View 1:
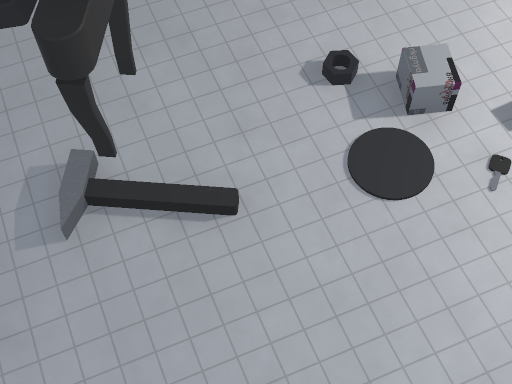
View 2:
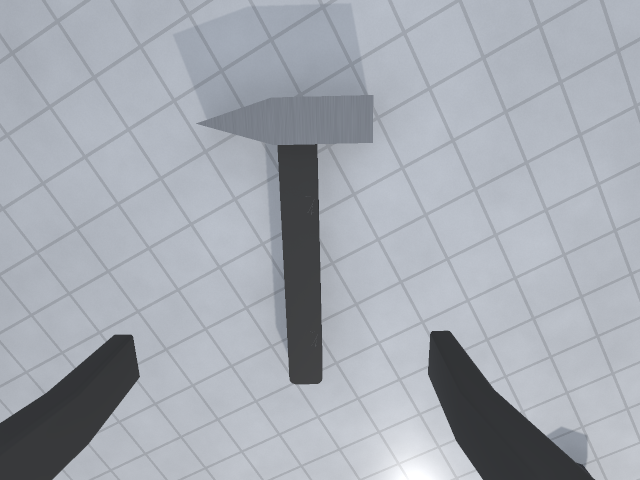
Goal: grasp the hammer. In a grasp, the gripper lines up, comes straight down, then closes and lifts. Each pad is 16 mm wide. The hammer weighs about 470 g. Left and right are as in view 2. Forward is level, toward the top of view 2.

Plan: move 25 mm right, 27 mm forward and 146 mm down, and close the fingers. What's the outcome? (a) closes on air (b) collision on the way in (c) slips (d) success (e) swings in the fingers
e

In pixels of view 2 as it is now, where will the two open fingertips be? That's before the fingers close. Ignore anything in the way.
(274, 195) and (413, 192)

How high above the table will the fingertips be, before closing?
6 mm
